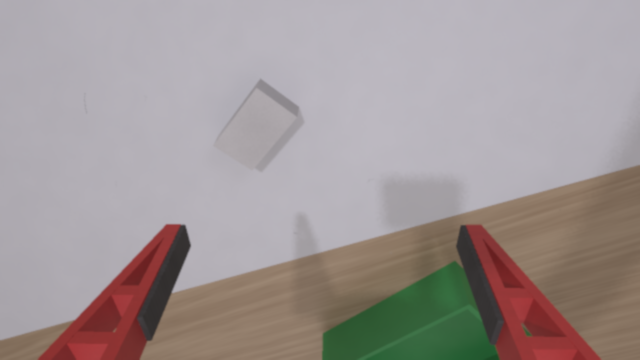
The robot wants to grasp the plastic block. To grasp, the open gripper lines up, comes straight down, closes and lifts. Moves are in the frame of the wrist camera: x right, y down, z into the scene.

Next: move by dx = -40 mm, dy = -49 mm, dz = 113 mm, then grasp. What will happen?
It's held firmly, and lifts cleanly.

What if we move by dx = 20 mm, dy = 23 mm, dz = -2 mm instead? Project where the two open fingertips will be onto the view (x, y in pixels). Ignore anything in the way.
(250, 306) and (524, 308)
